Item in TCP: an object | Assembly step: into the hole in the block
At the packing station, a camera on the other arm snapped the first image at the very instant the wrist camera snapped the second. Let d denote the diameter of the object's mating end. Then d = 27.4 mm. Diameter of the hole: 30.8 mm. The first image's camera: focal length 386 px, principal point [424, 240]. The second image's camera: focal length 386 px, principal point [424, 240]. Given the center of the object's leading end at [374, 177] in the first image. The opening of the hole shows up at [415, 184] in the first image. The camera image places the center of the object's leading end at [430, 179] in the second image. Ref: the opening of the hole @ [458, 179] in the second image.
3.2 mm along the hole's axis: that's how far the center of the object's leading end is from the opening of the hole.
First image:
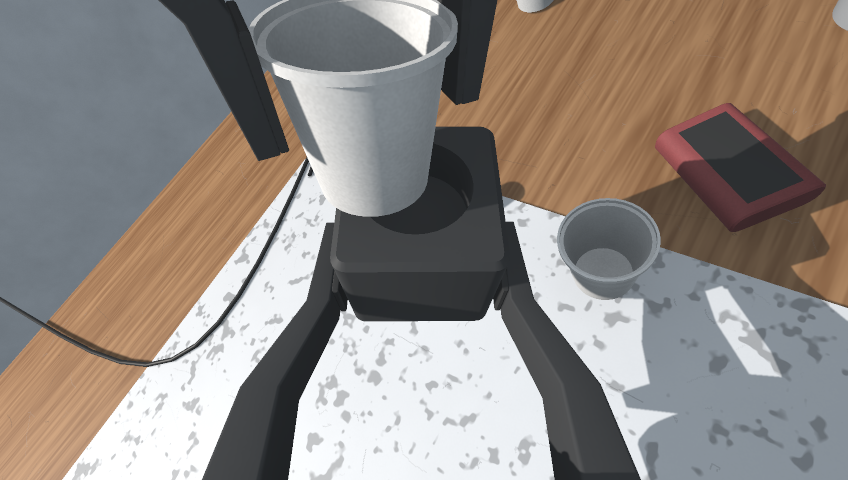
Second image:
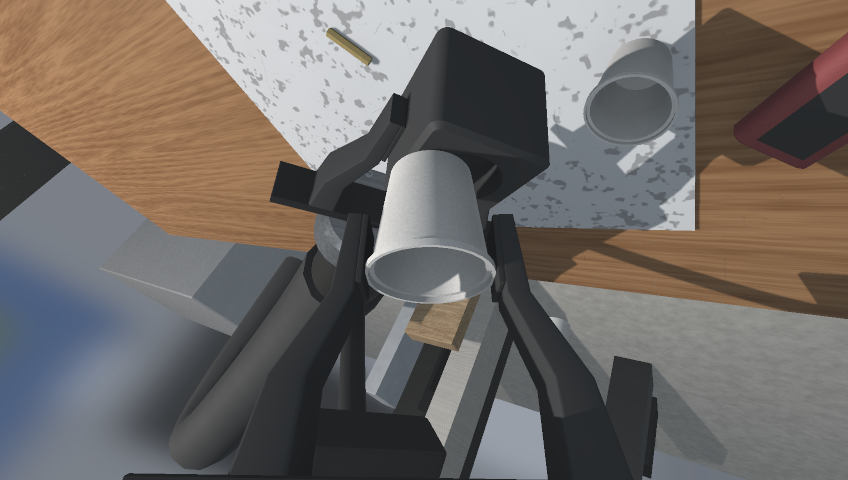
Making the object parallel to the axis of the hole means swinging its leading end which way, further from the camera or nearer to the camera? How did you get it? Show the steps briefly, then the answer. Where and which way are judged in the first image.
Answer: Leading end at [374, 177]
30 mm back along its center line: [359, 62]
If it were straight, that would be at [357, 77]
The difference has a component of 16.7 px further from the camera
At about 3.37 px/mm, that's 16.7 / 3.37 = 5.0 mm
Its tail end leans asin(5.0 / 30) = 10° that way, so its leading end points nearer to the camera
Answer: further

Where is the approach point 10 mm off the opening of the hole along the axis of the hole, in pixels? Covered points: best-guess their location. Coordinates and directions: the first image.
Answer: [415, 159]

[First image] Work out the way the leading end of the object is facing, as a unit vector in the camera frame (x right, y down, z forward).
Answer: [0.00, 0.63, 0.78]

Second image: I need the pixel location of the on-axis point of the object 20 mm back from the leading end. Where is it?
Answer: [430, 228]

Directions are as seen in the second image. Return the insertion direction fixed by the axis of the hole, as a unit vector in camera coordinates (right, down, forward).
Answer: [0.08, -0.92, 0.39]

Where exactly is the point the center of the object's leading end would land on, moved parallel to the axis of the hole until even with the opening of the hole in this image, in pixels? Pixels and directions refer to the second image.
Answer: [431, 171]

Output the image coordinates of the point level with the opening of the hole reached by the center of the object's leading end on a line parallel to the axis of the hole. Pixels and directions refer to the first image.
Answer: [376, 185]

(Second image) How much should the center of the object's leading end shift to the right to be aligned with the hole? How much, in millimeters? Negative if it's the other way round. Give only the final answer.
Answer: +9.6

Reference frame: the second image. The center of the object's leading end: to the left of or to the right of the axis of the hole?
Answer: left
